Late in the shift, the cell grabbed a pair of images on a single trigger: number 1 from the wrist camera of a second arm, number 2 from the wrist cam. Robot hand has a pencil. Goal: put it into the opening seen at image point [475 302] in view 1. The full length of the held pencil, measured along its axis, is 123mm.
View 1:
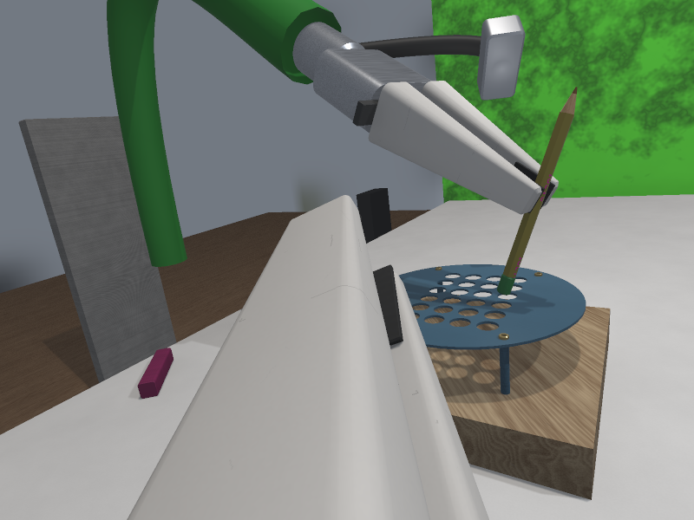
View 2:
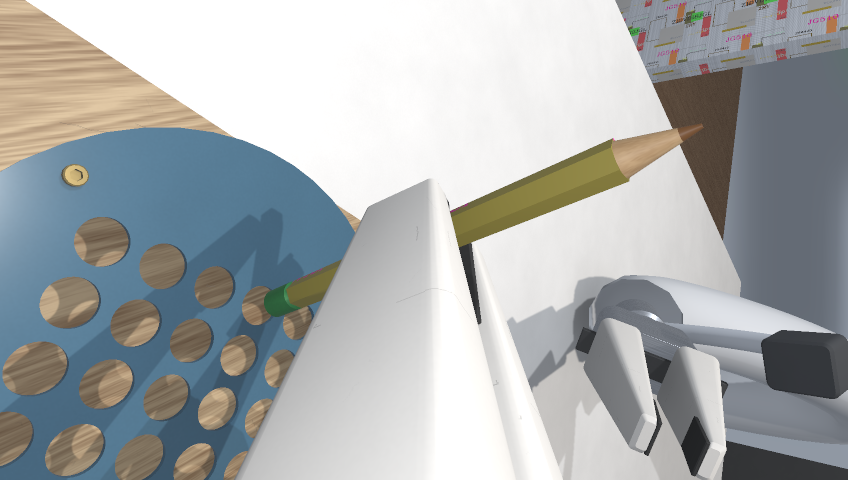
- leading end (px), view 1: (502, 293)
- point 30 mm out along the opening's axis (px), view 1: (473, 258)
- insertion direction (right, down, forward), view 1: [0.12, 0.96, 0.27]
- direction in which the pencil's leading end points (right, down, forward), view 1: [-0.20, 0.92, 0.34]
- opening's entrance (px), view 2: (240, 355)
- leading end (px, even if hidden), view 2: (274, 304)
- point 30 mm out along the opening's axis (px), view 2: (298, 373)
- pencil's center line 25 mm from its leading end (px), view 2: (325, 282)
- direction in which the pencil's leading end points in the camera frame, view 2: [-0.74, 0.31, 0.59]
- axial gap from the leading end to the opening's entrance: 7.9 mm
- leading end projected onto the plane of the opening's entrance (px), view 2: (260, 301)
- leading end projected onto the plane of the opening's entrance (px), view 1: (503, 304)
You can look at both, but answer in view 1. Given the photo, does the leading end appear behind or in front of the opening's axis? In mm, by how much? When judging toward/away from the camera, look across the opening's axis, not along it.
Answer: in front, 4.0 mm
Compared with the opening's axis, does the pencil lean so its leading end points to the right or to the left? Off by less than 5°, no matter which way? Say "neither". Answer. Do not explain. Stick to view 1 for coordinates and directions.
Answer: left
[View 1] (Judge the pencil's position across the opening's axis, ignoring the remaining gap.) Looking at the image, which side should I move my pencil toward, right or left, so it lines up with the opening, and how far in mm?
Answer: Left, 16.8 mm
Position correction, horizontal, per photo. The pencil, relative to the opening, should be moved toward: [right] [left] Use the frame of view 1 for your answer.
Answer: Left
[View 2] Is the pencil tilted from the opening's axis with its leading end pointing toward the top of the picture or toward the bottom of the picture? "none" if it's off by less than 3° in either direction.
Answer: down
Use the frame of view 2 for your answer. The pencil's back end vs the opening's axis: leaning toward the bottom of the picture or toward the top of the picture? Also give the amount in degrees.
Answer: up, 18°
